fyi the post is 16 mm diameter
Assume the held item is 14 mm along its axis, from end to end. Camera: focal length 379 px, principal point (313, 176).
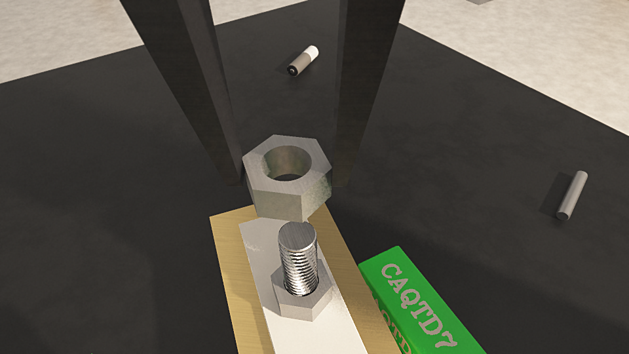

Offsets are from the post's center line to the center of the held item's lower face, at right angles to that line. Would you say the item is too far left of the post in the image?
Yes
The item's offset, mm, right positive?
-1.5 mm
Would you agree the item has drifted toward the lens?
Yes
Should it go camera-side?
No.
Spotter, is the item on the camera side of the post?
Yes
